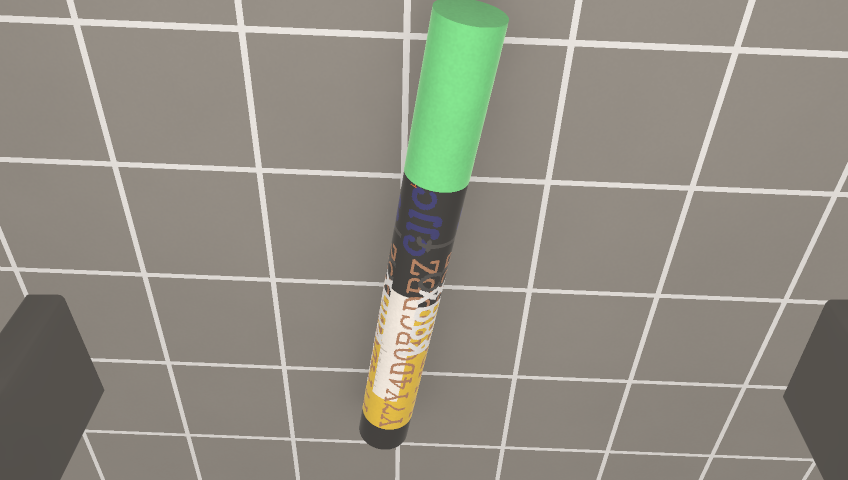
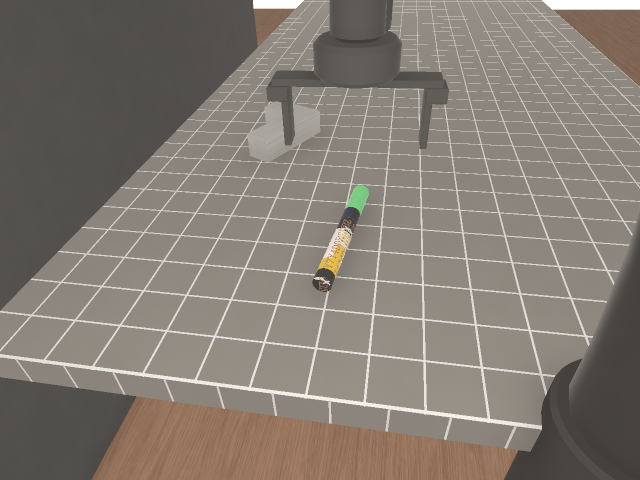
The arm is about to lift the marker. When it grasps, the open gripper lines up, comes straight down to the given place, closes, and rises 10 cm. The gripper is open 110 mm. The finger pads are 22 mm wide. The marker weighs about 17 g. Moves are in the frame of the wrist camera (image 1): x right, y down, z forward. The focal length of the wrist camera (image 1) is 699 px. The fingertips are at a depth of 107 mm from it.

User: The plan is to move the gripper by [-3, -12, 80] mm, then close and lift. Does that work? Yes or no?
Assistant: Yes

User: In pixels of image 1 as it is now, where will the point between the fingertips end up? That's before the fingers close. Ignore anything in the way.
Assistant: [421, 257]

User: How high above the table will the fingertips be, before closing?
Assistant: 6 mm

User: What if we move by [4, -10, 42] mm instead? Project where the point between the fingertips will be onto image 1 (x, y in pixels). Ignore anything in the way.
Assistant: [452, 270]

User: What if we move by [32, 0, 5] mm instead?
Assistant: [634, 342]
